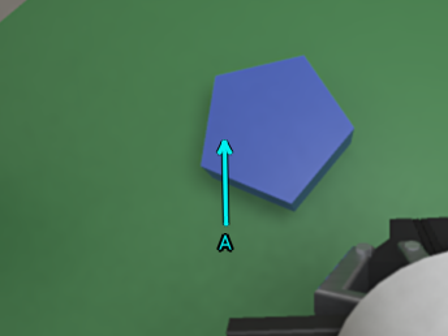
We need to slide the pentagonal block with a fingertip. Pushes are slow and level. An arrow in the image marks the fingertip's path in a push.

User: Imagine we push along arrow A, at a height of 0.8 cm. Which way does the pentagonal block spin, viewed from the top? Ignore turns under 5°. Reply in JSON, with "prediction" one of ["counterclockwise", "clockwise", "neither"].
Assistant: {"prediction": "clockwise"}
